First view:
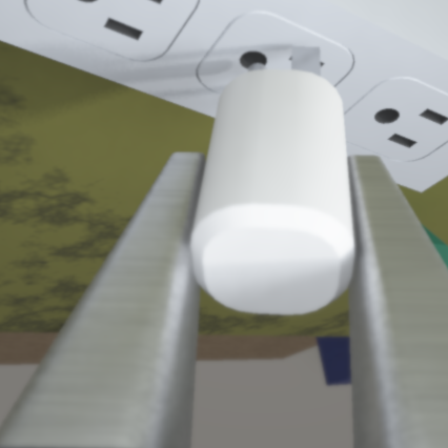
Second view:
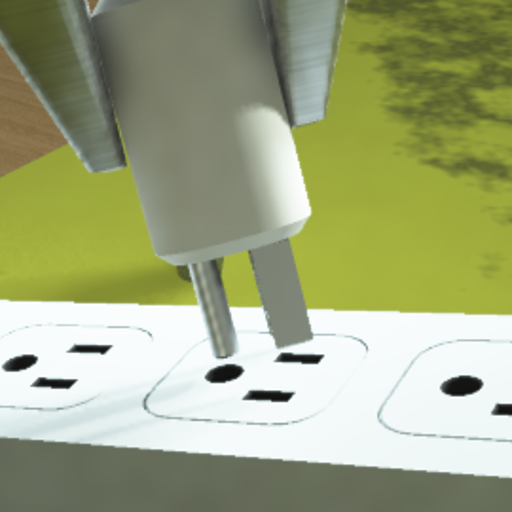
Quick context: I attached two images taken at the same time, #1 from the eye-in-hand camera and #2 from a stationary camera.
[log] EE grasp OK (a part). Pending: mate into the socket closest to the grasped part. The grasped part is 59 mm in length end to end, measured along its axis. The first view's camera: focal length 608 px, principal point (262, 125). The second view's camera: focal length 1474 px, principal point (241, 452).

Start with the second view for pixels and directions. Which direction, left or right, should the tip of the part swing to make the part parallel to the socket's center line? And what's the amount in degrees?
4° left
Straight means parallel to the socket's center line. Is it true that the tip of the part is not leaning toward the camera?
No
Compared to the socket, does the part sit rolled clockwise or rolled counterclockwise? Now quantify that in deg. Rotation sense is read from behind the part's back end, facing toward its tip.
32° counterclockwise
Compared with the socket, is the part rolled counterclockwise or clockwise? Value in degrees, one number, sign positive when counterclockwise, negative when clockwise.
32
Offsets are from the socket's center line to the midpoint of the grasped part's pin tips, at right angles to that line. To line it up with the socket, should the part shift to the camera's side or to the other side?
the camera's side
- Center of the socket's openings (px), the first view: (274, 69)
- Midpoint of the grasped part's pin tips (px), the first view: (282, 71)
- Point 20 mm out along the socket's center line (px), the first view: (275, 135)
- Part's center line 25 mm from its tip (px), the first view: (279, 137)
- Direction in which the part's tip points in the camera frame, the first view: [0.06, -0.61, 0.79]
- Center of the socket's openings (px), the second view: (256, 375)
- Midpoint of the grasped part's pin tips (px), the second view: (261, 346)
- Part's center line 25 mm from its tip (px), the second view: (223, 198)
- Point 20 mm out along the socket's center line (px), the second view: (234, 264)
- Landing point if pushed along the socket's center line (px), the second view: (265, 365)
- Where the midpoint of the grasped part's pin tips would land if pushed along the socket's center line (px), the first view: (282, 60)
